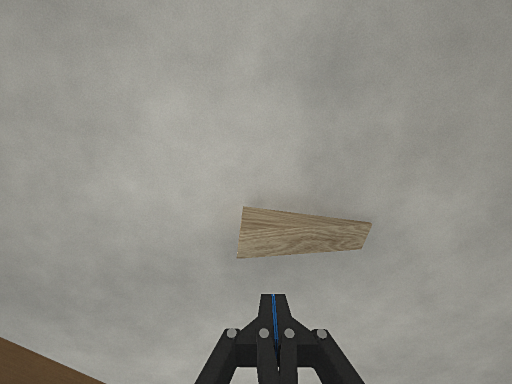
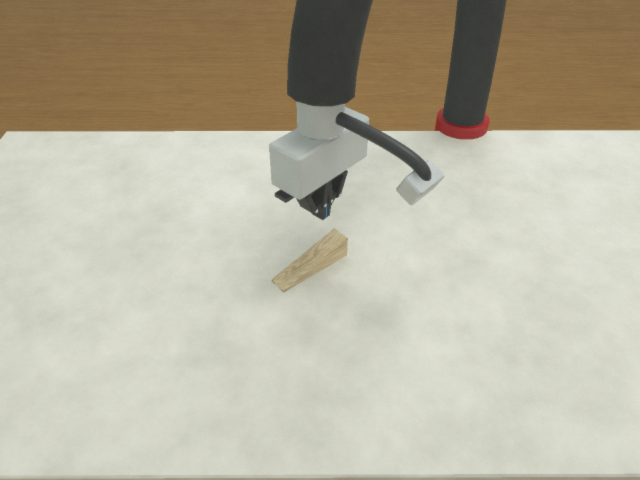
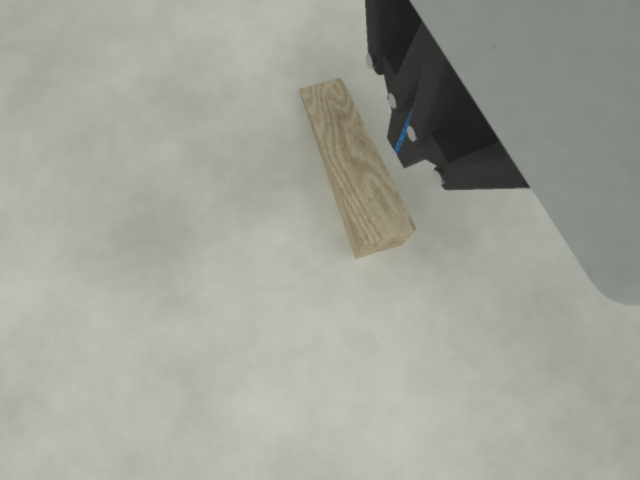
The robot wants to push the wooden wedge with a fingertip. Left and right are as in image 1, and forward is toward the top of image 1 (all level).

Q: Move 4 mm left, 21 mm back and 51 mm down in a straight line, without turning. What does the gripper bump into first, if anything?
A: Nothing
